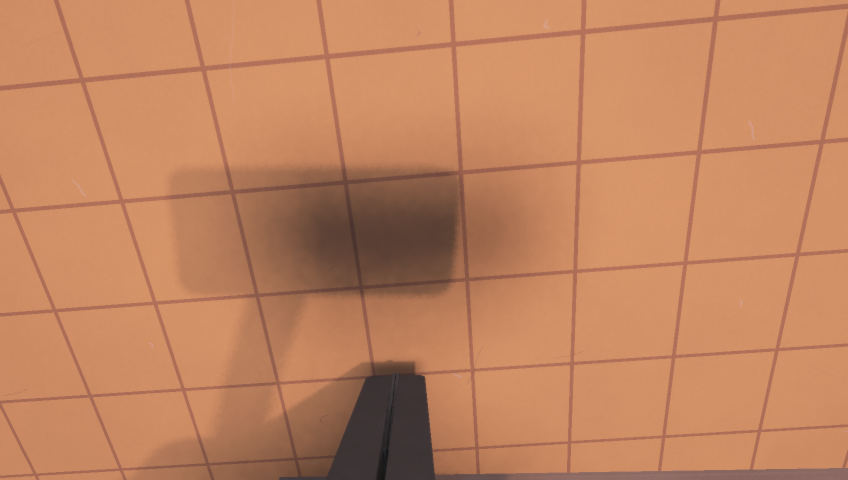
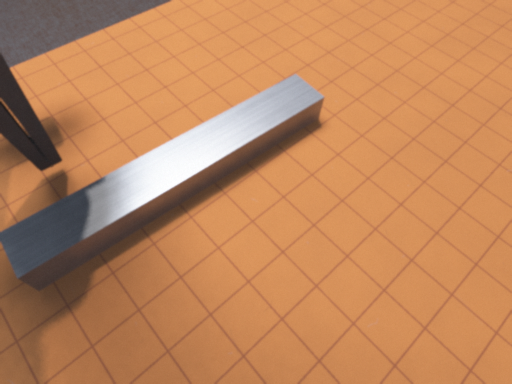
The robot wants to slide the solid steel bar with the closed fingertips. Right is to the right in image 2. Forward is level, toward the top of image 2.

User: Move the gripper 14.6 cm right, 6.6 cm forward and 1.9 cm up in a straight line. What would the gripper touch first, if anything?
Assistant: Nothing
